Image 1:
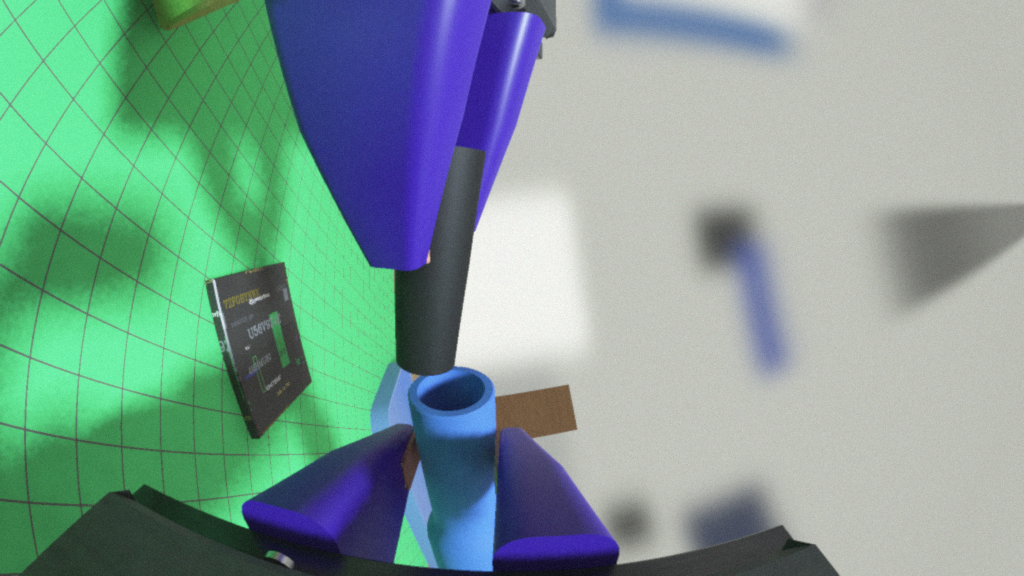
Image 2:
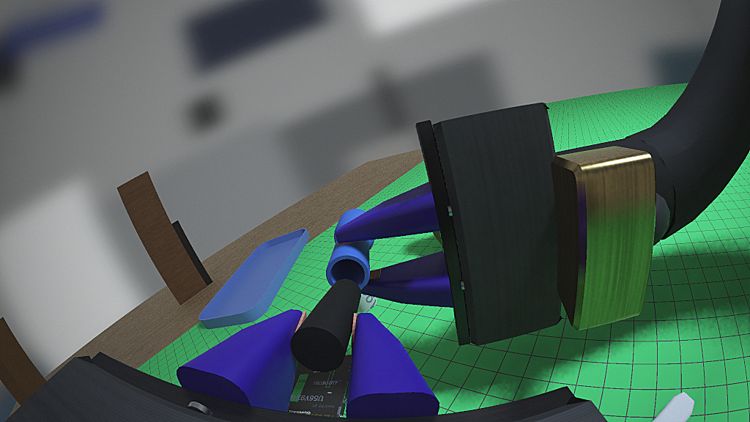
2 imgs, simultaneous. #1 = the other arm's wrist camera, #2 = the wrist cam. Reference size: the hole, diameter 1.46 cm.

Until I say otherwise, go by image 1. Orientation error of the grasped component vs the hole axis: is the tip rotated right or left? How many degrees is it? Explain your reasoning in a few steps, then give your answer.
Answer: Tip at (425, 360)
20 mm back along its center line: (431, 268)
If it were straight, that would be at (415, 269)
The difference has a component of 15.8 px right
At about 5.24 px/mm, that's 15.8 / 5.24 = 3.0 mm
Its tail end leans asin(3.0 / 20) = 9° that way, so its tip points left
Final answer: left, 9°
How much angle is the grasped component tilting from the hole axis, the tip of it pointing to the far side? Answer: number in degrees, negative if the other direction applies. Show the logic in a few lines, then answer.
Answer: Tip at (425, 360)
20 mm back along its center line: (431, 268)
If it were straight, that would be at (415, 269)
The difference has a component of 1.4 px to the far side
At about 1.66 px/mm, that's 1.4 / 1.66 = 0.8 mm
Its tail end leans asin(0.8 / 20) = 2° that way, so its tip points to the near side
Final answer: -2
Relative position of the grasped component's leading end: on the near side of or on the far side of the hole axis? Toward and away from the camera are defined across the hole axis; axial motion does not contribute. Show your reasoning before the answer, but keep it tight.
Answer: Image 1: tip at (425, 360), hole at (450, 389)
Image 2: tip at (346, 293), hole at (347, 274)
Let g be the gap along the axis, d the offset away from image 1's camera, and s the offset to the right in image 1
s ≈ -4.7 mm
In image 1 it looks 6.5 mm out along the axis: 0.8 g + 0.6 d + 0.02 s = 6.5
In image 2 it looks 0.7 mm across the axis (right is positive): -0.79 d - 0.62 s = 0.7
Solving: g = 6.1 mm, d = 2.8 mm
Final answer: far side
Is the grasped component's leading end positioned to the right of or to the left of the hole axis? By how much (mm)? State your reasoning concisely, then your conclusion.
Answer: Tip at (425, 360), hole at (450, 389)
Gap along the axis ≈ 6.1 mm
Pushed straight in, it lands at (428, 383)
Its miss has a component of 21.5 px left
Scale that way ≈ 4.63 px/mm
Offset = 21.5 / 4.63 = 4.6 mm
Final answer: left, 4.6 mm
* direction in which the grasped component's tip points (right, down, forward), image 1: [-0.14, 0.95, 0.28]
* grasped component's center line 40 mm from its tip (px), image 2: (319, 345)
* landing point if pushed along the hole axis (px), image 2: (347, 286)
